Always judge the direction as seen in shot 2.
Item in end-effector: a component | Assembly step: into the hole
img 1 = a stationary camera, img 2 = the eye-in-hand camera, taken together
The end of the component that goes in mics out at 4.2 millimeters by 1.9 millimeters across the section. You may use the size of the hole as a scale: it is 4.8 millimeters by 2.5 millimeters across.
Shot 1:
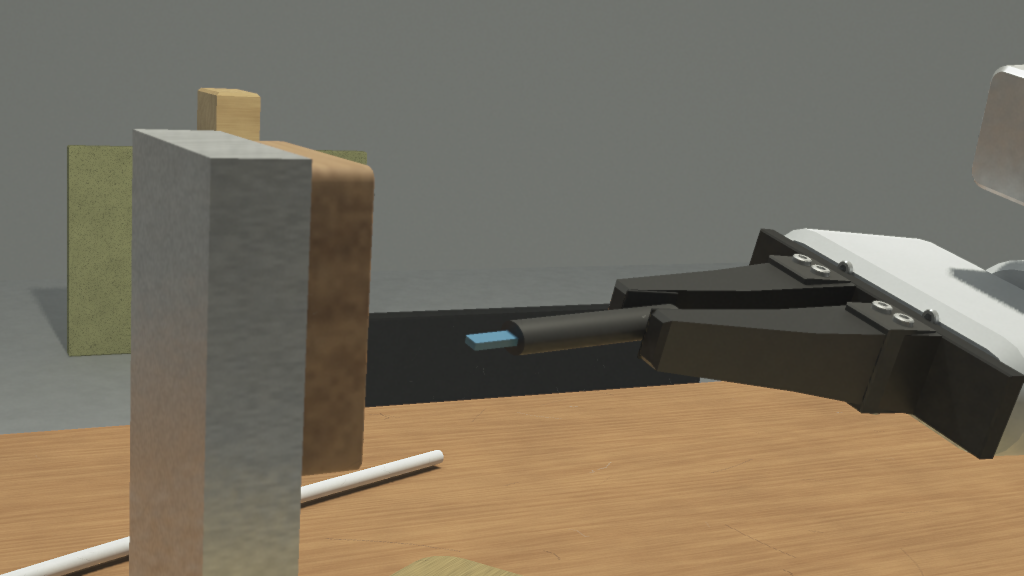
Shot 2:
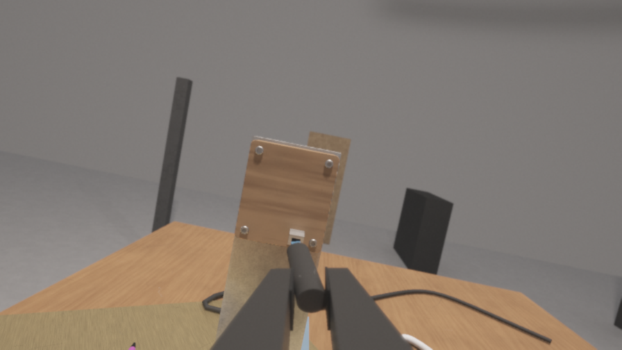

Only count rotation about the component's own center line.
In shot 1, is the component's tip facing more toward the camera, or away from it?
Toward
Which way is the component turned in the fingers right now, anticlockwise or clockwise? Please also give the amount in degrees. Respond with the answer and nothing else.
0.2 deg anticlockwise
